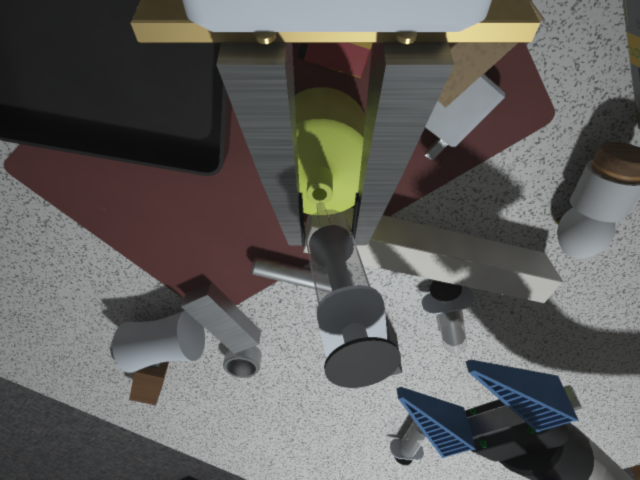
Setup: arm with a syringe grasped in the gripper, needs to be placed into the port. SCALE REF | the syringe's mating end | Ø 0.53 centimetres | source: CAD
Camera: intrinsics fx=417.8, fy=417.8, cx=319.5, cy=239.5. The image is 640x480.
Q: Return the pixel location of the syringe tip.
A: [320, 205]
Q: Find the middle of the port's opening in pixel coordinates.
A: [319, 194]
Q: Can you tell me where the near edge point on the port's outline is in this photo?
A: [319, 188]
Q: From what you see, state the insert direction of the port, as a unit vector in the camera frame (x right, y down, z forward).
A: [0.02, -0.62, 0.78]
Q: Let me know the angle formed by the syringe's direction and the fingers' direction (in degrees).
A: 71
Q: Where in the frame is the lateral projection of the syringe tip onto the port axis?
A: [319, 203]
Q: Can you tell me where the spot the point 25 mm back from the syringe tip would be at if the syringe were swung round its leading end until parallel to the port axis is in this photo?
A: [319, 234]
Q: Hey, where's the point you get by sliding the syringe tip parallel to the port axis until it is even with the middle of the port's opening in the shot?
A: [320, 196]
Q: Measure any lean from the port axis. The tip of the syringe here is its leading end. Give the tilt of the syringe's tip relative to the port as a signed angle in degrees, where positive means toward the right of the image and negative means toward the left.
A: -10°
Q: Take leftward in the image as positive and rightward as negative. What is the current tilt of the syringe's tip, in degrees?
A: 10°
